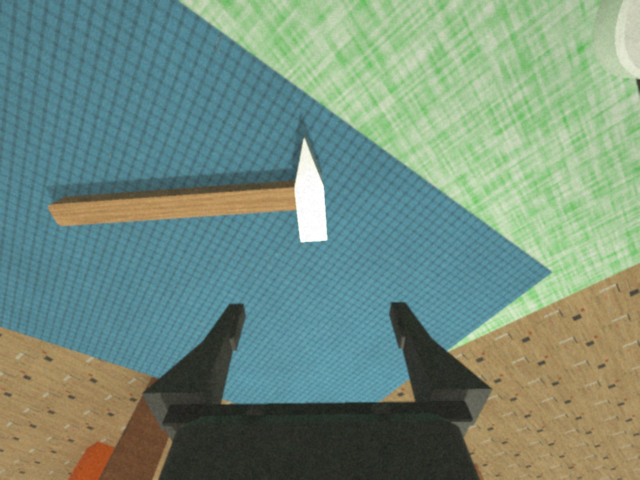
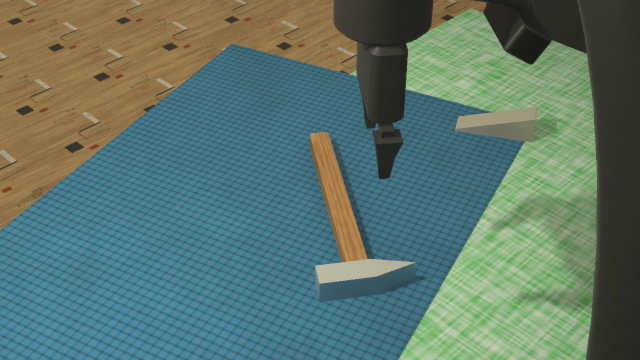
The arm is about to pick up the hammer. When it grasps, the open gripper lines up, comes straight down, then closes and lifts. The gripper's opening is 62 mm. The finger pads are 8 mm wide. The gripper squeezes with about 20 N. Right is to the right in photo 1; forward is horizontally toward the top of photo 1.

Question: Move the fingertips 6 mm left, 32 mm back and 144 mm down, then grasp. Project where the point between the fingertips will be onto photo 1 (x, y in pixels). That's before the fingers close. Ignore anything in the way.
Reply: (310, 220)

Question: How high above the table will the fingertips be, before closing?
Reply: 13 mm

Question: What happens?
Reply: It's held firmly, and lifts cleanly.
